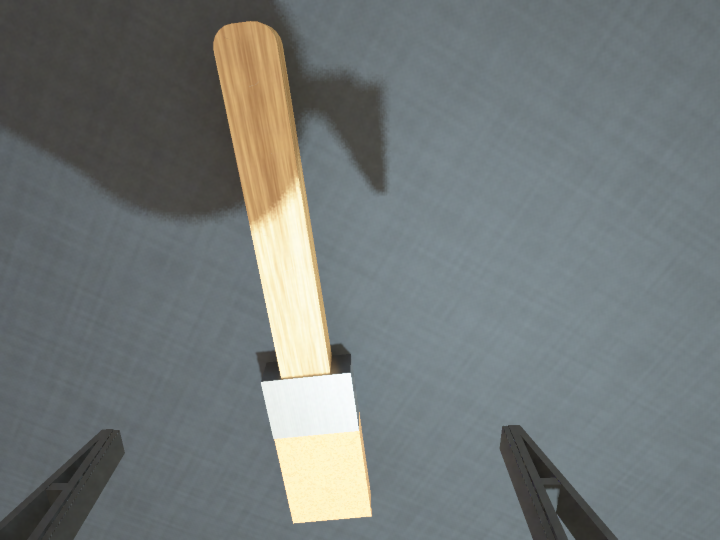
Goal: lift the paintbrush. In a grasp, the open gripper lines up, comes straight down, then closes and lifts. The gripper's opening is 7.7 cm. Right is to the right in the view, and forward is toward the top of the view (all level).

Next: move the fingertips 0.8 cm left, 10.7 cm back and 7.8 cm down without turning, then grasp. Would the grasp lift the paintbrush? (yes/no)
no

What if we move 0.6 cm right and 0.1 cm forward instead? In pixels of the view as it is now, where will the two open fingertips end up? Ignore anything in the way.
(154, 438) and (532, 434)

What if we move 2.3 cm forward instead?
(101, 344) and (513, 340)
